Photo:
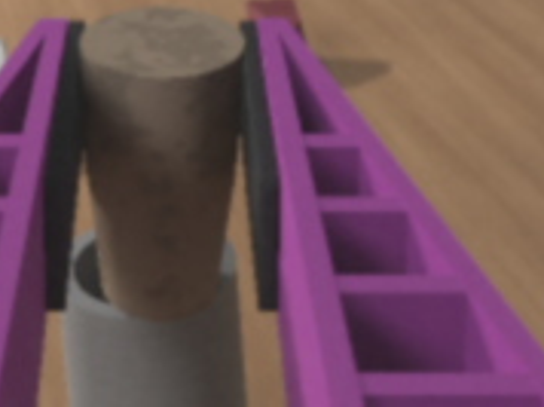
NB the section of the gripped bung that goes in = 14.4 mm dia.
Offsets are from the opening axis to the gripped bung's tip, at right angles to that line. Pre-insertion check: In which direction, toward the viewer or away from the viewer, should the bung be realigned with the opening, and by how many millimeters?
Away from the viewer, 5 mm
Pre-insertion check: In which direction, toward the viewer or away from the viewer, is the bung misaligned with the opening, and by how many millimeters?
Toward the viewer, 5 mm
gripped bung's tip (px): (160,285)
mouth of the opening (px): (146,262)
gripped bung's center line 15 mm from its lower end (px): (161,141)
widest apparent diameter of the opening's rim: 147 px
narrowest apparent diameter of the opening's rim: 83 px
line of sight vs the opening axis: 58 degrees
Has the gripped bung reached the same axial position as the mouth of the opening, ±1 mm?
yes
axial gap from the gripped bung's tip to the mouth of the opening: 1 mm
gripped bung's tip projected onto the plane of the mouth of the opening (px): (160,291)
